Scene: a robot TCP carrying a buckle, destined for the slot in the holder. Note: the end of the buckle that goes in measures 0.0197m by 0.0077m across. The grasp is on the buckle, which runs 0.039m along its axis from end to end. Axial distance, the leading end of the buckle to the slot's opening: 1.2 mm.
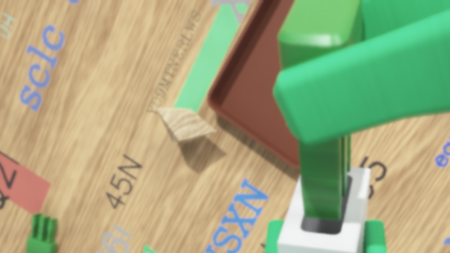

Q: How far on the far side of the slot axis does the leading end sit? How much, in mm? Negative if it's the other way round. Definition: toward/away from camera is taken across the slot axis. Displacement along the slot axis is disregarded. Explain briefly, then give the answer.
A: Leading end at [328, 190], slot at [327, 201]
Gap along the axis ≈ 1.2 mm
Pushed straight in, it lands at [328, 195]
Its miss has a component of 6.5 px further from the camera
Scale that way ≈ 2.9 px/mm
Offset = 6.5 / 2.9 = 2.2 mm
Answer: 2.2

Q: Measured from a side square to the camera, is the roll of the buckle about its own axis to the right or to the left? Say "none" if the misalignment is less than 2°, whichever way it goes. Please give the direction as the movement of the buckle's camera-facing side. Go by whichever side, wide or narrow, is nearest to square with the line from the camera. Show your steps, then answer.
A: Across its leading end, its midline runs from [311, 189] to [345, 192]
Square to the camera, that would run from [311, 191] to [346, 190]
So it's rolled about 10° to the left
Answer: left

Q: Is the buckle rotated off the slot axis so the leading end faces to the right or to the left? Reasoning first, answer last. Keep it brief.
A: Leading end at [328, 190]
30 mm back along its center line: [324, 59]
If it were straight, that would be at [329, 55]
The difference has a component of 4.5 px to the left
At about 5.72 px/mm, that's 4.5 / 5.72 = 0.8 mm
Its tail end leans asin(0.8 / 30) = 2° that way, so its leading end points to the right
Answer: right

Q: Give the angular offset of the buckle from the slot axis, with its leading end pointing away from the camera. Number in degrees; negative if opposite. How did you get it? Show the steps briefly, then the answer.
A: If it were straight, the buckle would be seen about 52° from end-on
It's seen about 49° from end-on
Its tail end leans 52 - 49 = 3° nearer to the camera, so its leading end points further from the camera
Answer: 3
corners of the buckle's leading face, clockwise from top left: [318, 164], [351, 167], [339, 220], [303, 217]
